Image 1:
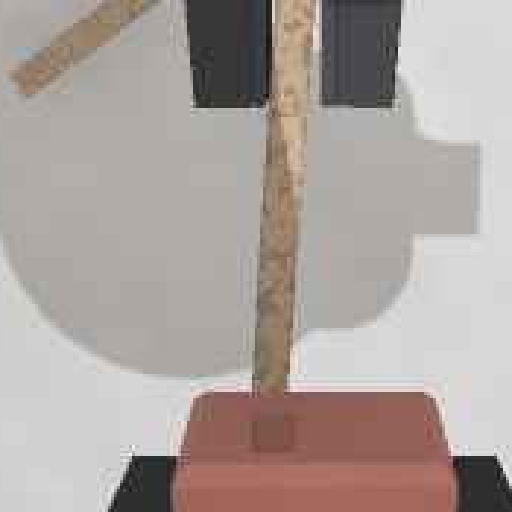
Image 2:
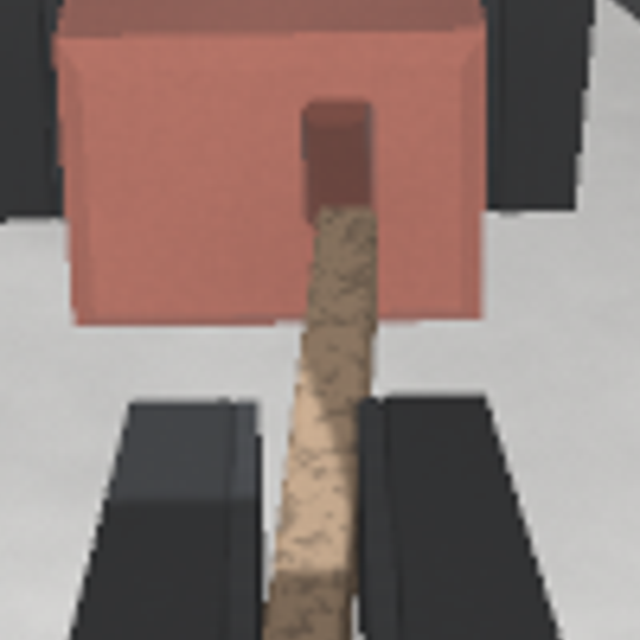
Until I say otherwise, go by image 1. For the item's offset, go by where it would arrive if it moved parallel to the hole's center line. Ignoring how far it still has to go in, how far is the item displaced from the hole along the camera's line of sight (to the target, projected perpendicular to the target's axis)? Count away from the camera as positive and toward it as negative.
+5.7 mm

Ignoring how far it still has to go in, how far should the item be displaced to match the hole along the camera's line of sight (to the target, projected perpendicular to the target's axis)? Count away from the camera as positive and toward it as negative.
-5.7 mm

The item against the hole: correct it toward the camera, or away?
toward the camera

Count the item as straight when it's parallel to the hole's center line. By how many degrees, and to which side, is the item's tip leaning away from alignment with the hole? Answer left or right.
4.2 degrees, left
